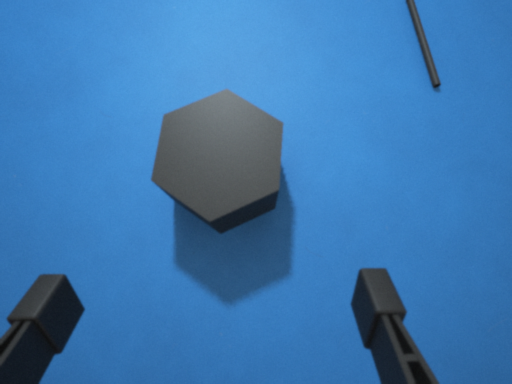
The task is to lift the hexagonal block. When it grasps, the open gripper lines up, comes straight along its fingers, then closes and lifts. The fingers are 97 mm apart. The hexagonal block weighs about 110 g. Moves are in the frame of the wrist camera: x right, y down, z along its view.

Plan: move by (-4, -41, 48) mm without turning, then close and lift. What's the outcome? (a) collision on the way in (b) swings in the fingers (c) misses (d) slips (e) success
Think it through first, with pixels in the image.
Open fingertips: (126, 181) and (316, 177)
Their height above the table: 28 mm
Way in: clear.
The fingers overlap it by 25 mm from their tips.
Width at the pads: 61 mm
Once gripped, the pads press on it head-on.
Weight: about 110 g
Center of mass: (223, 165)
The pads can hold that.
Answer: e

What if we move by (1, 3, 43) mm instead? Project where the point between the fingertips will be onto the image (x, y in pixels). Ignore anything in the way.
(228, 268)

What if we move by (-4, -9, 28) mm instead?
(215, 248)

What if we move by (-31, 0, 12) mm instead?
(140, 279)
